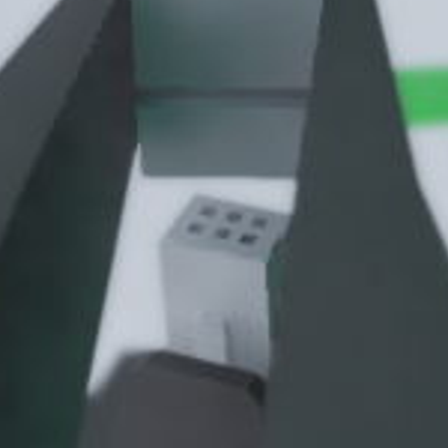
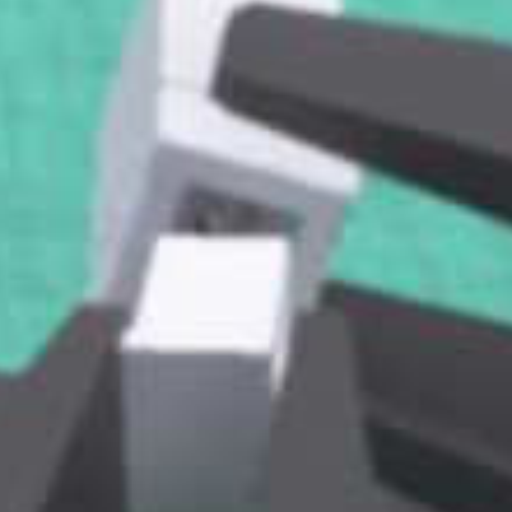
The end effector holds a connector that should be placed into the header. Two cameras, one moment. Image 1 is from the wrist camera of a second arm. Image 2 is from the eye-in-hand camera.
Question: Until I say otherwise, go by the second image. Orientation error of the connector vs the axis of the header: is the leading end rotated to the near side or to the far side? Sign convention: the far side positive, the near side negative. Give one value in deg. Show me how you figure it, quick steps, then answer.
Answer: Leading end at (225, 315)
10 mm back along its center line: (208, 398)
If it were straight, that would be at (226, 400)
The difference has a component of 2.4 px to the near side
At about 15.24 px/mm, that's 2.4 / 15.24 = 0.2 mm
Its rear end leans asin(0.2 / 10) = 1° that way, so its leading end points to the far side
So: 1
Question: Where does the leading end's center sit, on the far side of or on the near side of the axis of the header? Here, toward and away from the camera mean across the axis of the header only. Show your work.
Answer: The second image: leading end at (225, 315), header at (220, 271)
The first image: leading end at (228, 225), header at (241, 144)
Let g be the gap along the axis, d the offset away from the second image's camera, and s the offset to the right in the second image
s ≈ 0.3 mm
In the second image it looks 2.7 mm out along the axis: 0.47 g + 0.88 d = 2.7
In the first image it looks 7.1 mm out along the axis: 0.87 g + 0.2 d + 0.44 s = 7.1
Solving: g = 8.3 mm, d = -1.4 mm
So: Near side
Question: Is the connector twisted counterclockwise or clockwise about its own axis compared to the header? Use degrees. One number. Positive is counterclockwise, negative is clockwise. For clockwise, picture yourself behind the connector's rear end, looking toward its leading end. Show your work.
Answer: Across its leading end, its midline runs from (163, 314) to (288, 317)
Matched to the header, that would run from (165, 295) to (284, 335)
So it's rolled about 19° counterclockwise
So: 19
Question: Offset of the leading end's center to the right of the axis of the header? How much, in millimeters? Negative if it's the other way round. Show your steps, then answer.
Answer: Leading end at (225, 315), header at (220, 271)
Gap along the axis ≈ 8.4 mm
Pushed straight in, it lands at (224, 251)
Its miss has a component of 5.1 px right
Scale that way ≈ 16.03 px/mm
Offset = 5.1 / 16.03 = 0.3 mm
So: 0.3
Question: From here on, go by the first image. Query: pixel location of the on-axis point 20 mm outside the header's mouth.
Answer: (247, 335)
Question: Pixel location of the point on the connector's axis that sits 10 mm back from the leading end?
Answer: (234, 312)
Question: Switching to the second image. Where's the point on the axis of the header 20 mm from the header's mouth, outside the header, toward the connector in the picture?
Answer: (221, 437)
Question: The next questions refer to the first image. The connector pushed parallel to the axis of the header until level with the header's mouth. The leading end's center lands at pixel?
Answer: (225, 143)
